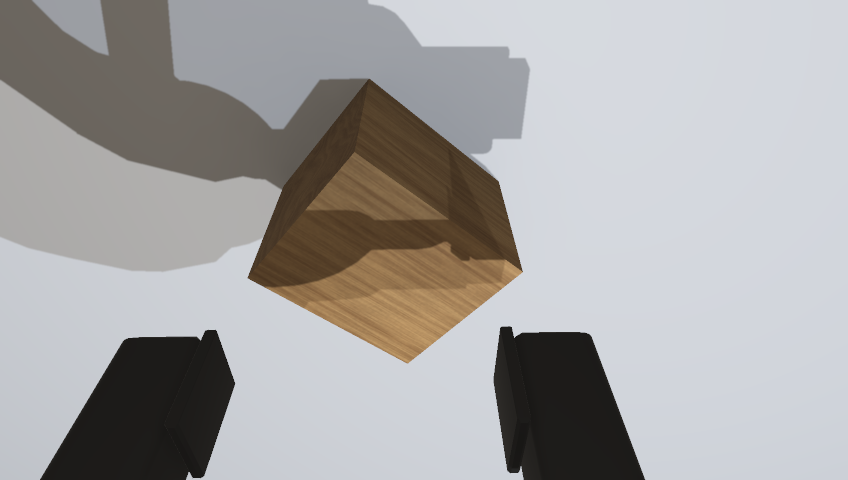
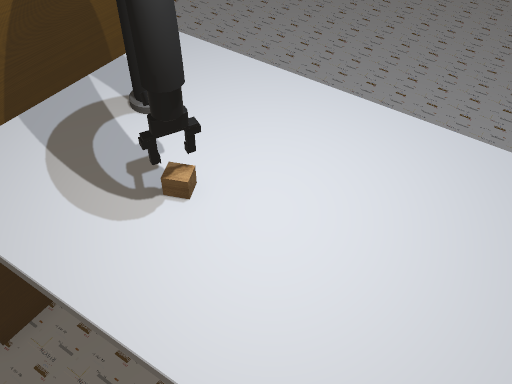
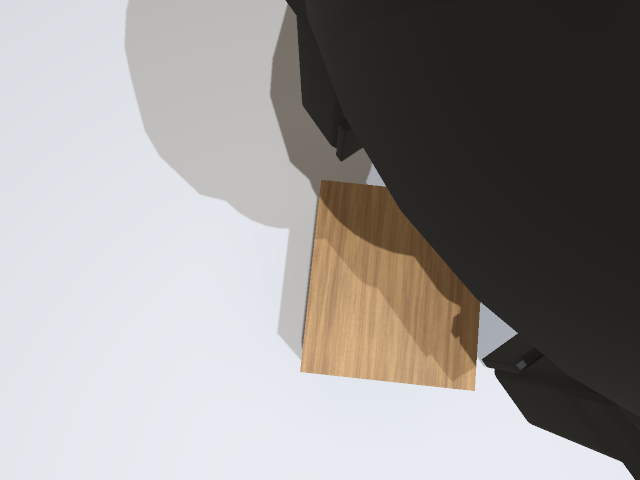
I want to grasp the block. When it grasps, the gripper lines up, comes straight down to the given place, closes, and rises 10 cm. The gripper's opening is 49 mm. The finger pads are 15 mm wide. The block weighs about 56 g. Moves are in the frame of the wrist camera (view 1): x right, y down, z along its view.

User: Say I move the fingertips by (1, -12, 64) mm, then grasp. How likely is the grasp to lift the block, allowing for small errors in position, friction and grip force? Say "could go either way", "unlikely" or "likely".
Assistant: unlikely
